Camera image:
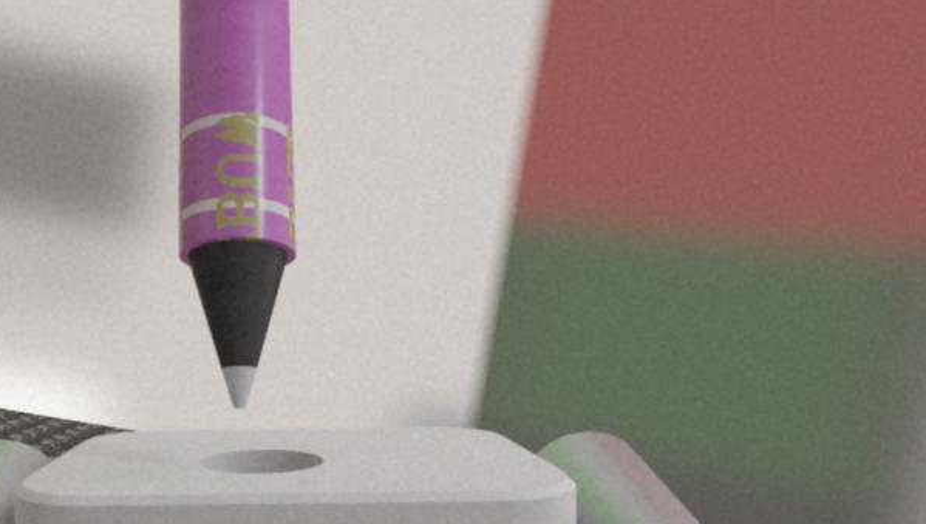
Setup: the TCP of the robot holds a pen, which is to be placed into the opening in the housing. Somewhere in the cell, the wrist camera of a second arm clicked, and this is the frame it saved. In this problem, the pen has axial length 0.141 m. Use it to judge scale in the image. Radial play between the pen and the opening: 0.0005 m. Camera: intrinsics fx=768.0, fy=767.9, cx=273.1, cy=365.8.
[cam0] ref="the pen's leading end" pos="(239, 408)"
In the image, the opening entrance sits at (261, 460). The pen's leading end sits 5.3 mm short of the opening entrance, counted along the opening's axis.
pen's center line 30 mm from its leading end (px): (235, 74)
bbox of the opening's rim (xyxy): [198, 449, 323, 473]
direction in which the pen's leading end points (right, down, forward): [0.02, 0.98, -0.18]
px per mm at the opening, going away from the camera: 2.2
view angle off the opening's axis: 79 degrees
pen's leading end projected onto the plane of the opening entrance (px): (241, 471)
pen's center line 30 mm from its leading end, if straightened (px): (232, 34)
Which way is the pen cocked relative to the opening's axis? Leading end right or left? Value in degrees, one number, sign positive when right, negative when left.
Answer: 0
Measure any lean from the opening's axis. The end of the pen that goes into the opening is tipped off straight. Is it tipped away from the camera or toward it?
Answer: toward
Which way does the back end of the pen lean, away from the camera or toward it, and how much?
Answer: Away from the camera, 14 degrees.
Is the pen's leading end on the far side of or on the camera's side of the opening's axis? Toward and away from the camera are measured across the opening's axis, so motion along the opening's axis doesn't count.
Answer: camera's side
